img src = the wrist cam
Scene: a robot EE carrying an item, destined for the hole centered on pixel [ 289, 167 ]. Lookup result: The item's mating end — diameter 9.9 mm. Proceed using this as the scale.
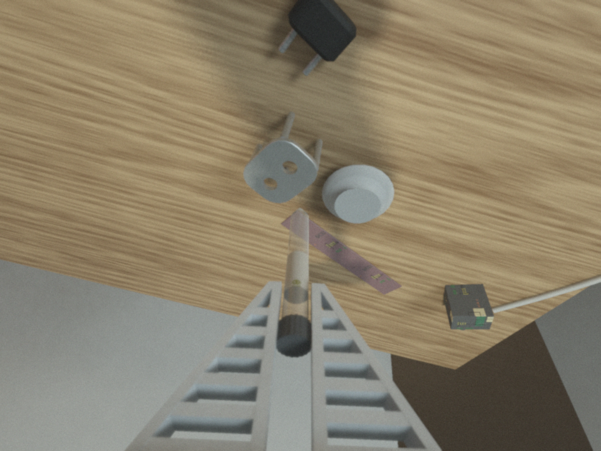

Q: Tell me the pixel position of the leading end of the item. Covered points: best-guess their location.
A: (300, 209)

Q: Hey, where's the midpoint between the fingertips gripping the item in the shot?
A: (296, 288)

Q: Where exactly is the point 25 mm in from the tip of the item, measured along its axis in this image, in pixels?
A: (299, 234)

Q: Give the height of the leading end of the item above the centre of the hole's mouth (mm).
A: 35.7 mm

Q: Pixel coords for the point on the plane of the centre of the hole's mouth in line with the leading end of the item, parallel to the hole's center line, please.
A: (307, 174)

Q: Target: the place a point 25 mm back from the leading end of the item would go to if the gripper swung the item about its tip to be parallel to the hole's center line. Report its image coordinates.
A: (294, 241)

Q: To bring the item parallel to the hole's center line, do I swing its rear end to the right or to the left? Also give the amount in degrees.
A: Left, 4°

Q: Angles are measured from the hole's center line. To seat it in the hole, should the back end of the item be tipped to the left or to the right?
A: left

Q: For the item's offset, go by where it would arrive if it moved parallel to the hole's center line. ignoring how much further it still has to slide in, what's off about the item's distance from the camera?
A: it's too far

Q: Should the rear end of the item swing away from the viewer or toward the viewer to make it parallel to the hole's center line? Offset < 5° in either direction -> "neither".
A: Away

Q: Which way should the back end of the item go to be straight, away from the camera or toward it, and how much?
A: Away from the camera, 12 degrees.

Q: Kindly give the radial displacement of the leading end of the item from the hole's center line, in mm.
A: 12.4 mm
